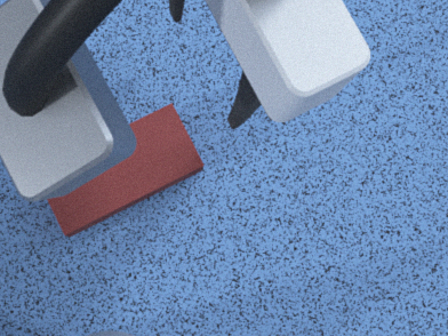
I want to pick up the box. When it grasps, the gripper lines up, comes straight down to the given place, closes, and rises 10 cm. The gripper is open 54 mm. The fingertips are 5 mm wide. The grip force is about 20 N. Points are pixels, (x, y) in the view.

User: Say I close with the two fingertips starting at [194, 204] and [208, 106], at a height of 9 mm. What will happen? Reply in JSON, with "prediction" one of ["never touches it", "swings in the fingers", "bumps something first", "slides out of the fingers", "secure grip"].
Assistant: {"prediction": "slides out of the fingers"}
